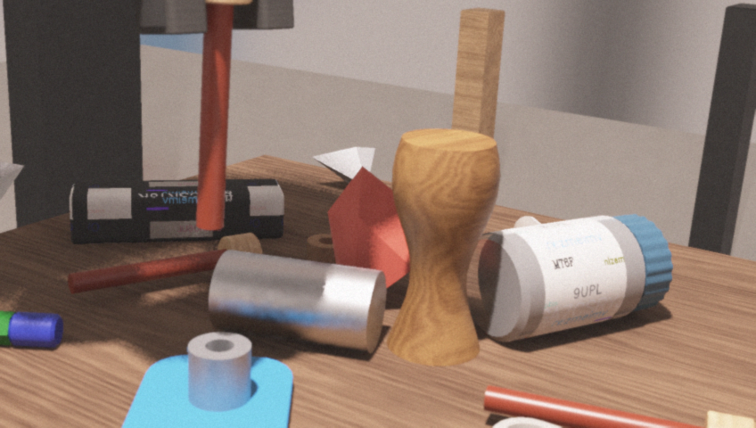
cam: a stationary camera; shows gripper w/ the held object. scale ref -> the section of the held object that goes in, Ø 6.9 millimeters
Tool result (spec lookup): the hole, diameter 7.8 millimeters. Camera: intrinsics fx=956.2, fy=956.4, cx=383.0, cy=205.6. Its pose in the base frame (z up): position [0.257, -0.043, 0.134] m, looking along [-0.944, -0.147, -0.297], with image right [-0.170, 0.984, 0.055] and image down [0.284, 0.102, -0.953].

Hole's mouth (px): (219, 345)
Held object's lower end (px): (210, 225)
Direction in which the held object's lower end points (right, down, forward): [-0.09, 0.95, 0.30]
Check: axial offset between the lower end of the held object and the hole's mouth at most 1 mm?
No
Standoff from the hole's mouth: 34.5 mm
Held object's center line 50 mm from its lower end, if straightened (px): (210, 28)
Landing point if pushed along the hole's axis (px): (209, 347)
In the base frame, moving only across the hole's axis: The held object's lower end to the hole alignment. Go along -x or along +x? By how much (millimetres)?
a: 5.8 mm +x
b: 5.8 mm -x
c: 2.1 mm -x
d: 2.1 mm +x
c
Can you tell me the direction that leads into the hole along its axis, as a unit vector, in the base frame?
[0.00, 0.00, -1.00]
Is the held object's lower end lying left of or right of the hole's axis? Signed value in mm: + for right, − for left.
-2.6
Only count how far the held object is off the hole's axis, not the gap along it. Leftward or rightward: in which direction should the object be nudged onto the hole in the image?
Rightward
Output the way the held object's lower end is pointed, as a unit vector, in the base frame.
[0.01, -0.04, -1.00]
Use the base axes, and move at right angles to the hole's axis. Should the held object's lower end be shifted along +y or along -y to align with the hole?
+y
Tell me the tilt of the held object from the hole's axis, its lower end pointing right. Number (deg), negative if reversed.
-2
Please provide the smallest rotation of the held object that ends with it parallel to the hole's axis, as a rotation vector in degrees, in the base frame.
[2, 0, 0]
